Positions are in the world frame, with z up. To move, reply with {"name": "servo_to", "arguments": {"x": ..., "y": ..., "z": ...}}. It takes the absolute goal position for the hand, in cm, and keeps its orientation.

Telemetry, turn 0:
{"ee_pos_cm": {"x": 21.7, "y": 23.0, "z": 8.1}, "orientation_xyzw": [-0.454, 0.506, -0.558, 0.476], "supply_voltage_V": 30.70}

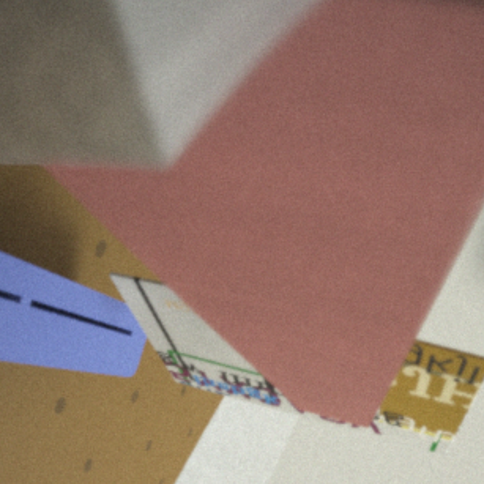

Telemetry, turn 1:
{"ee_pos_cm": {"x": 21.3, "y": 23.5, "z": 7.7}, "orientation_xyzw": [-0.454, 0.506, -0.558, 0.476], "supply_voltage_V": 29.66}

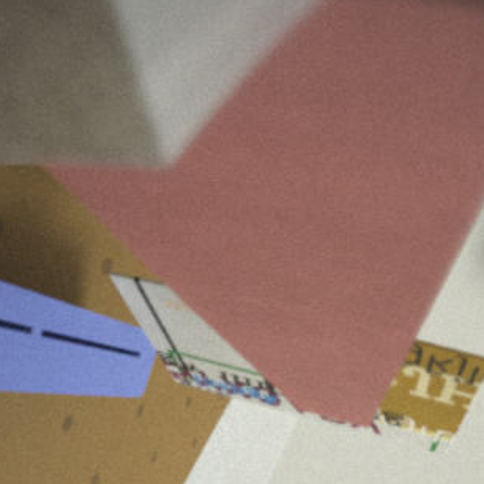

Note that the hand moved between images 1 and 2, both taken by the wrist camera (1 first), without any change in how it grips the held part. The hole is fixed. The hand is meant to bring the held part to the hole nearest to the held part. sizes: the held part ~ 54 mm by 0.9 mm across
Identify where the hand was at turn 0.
{"x": 21.7, "y": 23.0, "z": 8.1}
